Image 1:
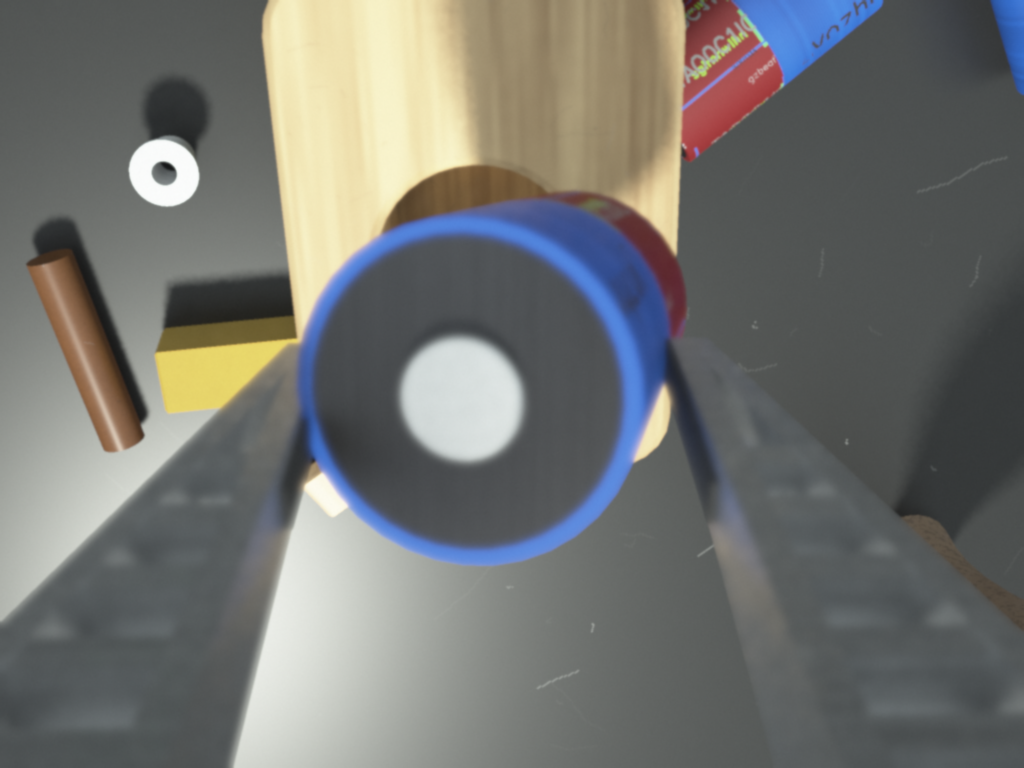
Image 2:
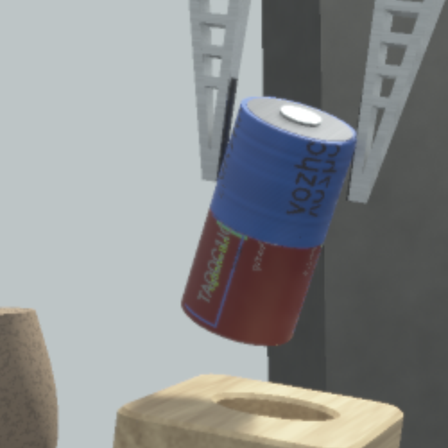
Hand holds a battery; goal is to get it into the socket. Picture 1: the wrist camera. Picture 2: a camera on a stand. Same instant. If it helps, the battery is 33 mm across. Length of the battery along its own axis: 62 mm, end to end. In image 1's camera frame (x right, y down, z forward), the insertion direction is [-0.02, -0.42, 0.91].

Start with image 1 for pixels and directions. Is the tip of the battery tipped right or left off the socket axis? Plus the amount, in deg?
right, 13°
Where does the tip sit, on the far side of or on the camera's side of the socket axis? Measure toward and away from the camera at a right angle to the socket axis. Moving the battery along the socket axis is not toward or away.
camera's side
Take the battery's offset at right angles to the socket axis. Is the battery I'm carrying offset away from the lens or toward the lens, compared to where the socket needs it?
It's offset toward the lens.
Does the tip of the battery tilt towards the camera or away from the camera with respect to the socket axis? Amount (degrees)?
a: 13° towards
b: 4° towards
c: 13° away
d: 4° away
c
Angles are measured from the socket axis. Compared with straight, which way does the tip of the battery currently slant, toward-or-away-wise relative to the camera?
Away from the camera
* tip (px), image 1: (572,305)
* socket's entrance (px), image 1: (477,268)
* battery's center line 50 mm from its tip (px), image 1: (491,373)
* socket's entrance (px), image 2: (275,406)
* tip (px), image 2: (236,318)
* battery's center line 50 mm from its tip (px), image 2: (288,156)
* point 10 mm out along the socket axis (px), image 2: (280,371)
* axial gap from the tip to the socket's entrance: 22.8 mm
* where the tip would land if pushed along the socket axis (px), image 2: (226,398)
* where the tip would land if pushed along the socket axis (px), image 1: (563,257)
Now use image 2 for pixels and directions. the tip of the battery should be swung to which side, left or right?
right
